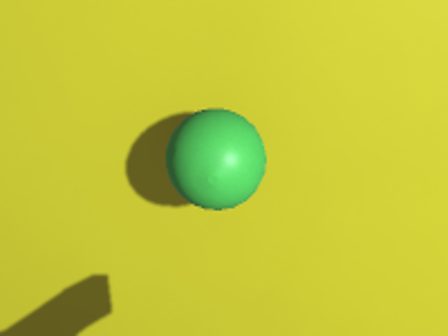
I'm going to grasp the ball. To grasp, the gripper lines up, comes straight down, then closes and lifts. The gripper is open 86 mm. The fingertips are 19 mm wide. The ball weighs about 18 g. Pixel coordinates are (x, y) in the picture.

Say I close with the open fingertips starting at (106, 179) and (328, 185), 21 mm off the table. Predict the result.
It's held firmly, and lifts cleanly.
